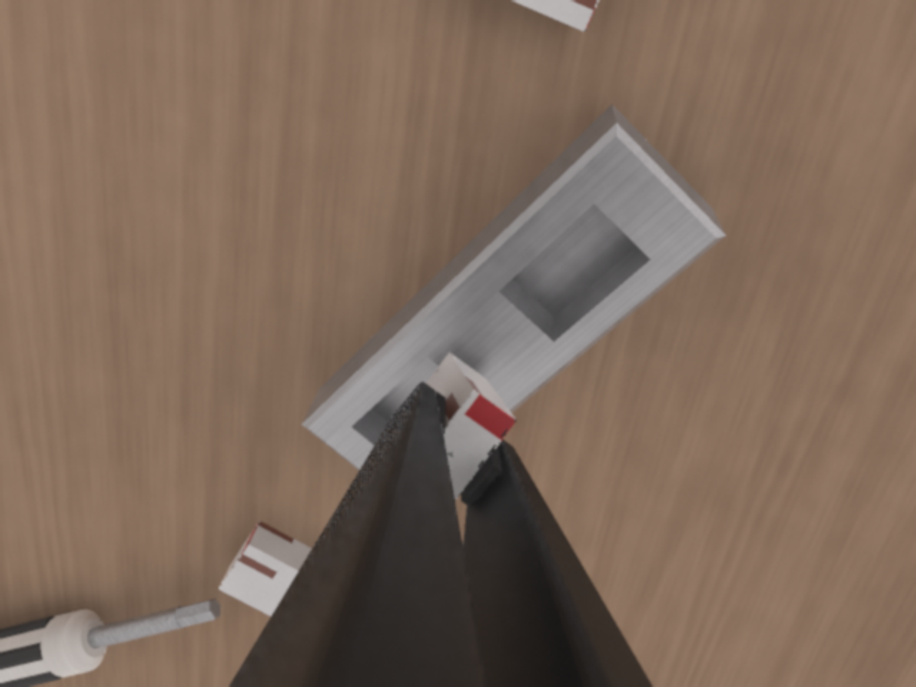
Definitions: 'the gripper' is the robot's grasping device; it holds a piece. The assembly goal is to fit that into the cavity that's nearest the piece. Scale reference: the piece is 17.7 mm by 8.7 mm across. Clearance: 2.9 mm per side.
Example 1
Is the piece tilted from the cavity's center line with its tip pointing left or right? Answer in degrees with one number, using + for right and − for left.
-10

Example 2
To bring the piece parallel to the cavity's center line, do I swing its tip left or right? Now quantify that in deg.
10 degrees right

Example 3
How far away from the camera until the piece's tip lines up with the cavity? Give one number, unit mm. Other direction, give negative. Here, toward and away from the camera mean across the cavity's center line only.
7.8

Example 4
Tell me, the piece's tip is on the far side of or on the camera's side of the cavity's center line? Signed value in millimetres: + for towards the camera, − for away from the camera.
7.8

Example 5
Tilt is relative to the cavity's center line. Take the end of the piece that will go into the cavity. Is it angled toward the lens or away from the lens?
Away from the lens

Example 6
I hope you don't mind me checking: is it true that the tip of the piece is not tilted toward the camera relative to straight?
Yes

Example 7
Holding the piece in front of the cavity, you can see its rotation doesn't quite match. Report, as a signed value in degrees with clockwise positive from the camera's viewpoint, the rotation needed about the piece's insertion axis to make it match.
+5 degrees

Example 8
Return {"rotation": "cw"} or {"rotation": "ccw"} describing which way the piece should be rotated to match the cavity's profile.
{"rotation": "cw"}
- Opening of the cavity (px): (415, 415)
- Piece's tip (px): (439, 402)
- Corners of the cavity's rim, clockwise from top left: (351, 426), (427, 356), (481, 403), (403, 469)
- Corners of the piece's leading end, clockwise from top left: (449, 352), (485, 378), (429, 451), (393, 426)
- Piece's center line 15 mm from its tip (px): (450, 425)
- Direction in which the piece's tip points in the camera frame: [-0.14, -0.20, 0.97]
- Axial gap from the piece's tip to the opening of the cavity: 5.4 mm
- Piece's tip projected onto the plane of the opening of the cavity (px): (442, 387)
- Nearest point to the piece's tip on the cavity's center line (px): (411, 430)
